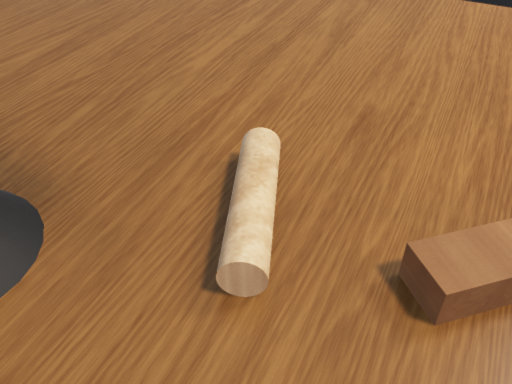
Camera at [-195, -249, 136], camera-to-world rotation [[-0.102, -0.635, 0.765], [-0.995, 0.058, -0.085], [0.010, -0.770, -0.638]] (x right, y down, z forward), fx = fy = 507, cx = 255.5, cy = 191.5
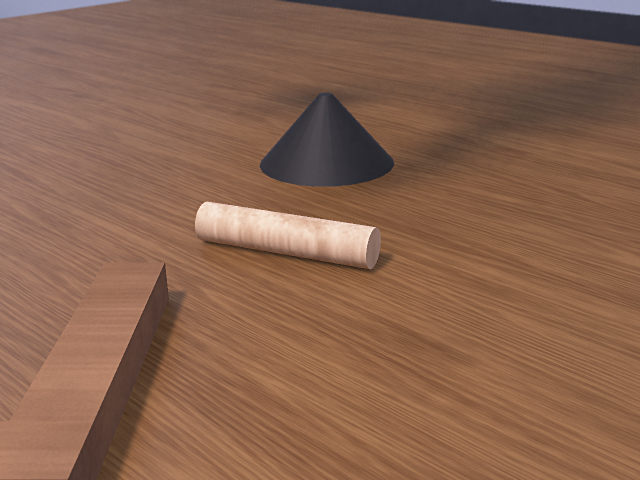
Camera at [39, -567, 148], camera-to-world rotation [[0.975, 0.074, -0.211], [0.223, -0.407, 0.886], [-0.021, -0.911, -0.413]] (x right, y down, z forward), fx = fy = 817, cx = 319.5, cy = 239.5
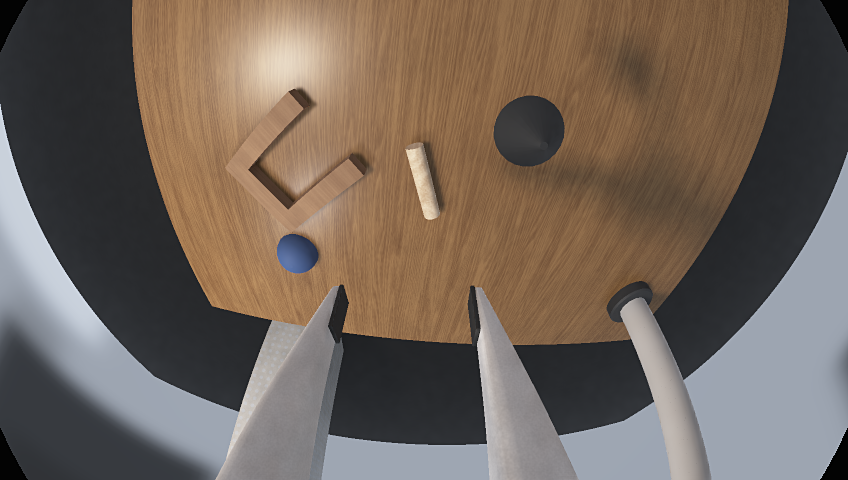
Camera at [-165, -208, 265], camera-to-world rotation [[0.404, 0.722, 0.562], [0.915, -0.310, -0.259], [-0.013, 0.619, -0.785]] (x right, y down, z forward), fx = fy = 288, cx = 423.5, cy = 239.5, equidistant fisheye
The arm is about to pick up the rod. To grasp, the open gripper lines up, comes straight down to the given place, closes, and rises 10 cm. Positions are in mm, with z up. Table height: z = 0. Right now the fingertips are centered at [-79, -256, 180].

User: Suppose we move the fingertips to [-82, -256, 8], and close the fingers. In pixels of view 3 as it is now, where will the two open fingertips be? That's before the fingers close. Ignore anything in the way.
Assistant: [386, 150] and [446, 149]

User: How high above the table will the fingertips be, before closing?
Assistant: 8 mm

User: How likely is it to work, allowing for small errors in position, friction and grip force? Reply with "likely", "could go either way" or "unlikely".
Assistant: likely
